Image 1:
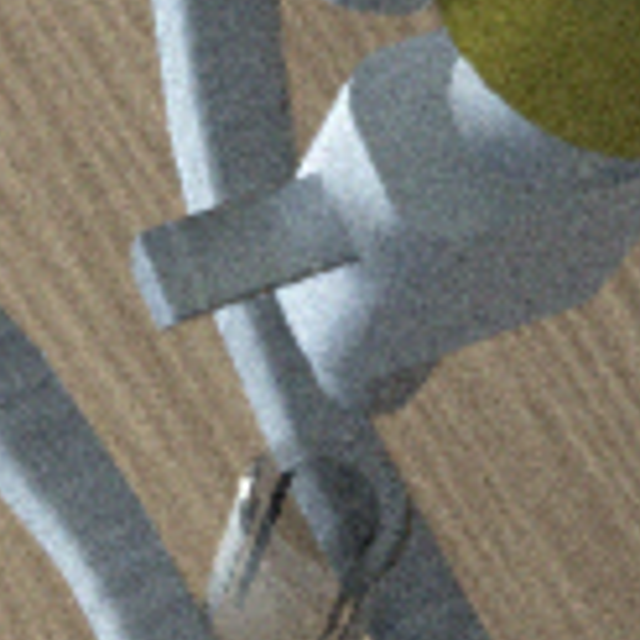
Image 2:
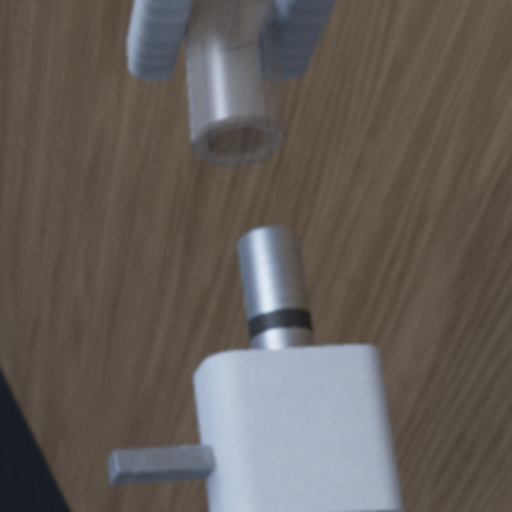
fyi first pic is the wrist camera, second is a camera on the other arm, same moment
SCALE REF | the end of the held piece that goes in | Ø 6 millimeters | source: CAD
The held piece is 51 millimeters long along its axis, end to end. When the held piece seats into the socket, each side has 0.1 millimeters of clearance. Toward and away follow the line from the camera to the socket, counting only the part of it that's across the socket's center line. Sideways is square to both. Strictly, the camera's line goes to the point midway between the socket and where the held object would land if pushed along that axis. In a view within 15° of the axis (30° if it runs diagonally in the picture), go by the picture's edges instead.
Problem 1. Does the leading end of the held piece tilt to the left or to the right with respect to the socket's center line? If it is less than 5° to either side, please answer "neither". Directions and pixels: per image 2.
neither
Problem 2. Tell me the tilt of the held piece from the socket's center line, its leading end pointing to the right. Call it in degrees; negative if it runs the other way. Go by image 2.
-3
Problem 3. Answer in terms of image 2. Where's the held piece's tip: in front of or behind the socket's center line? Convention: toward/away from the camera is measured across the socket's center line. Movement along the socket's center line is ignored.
In front
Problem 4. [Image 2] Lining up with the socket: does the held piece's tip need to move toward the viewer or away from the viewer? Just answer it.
Away
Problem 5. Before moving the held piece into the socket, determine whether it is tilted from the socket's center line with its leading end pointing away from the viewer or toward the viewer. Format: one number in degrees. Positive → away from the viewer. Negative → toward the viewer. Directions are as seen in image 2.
-5
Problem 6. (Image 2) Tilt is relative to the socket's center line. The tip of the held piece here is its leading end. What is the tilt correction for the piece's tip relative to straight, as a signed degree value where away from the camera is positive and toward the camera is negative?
+5°
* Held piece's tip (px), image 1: x=367, y=364
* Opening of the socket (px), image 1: x=326, y=510
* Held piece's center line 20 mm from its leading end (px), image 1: x=479, y=192
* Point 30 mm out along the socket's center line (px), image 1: x=429, y=255
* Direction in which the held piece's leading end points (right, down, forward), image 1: [-0.19, 0.22, 0.96]
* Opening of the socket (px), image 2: x=239, y=143
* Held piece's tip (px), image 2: x=268, y=238
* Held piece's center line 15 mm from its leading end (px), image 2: x=287, y=383
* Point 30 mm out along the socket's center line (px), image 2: x=260, y=417
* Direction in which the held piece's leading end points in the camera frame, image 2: [-0.07, -0.97, 0.25]
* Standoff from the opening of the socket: 12 mm
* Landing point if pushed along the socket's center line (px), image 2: x=259, y=130
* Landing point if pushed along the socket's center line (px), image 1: x=329, y=460
